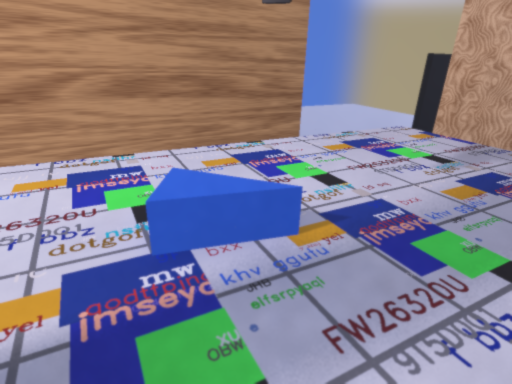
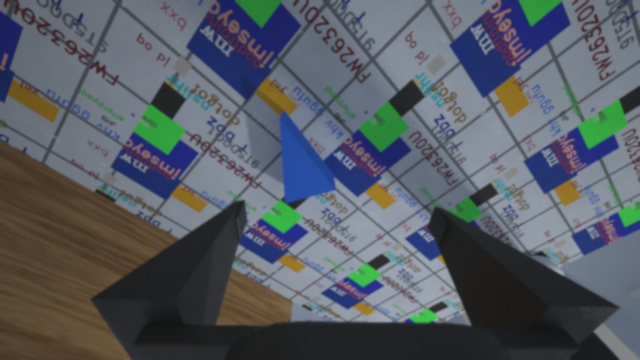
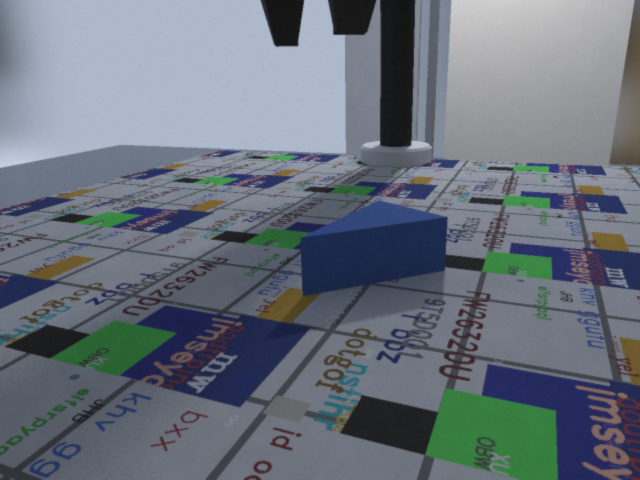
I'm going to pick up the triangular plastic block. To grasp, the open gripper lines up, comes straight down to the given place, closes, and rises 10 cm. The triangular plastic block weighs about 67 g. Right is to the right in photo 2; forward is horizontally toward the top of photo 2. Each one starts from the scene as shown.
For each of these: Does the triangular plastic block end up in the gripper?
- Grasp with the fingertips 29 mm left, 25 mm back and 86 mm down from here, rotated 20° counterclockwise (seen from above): No.
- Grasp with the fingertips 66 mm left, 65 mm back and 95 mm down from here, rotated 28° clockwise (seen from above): No.
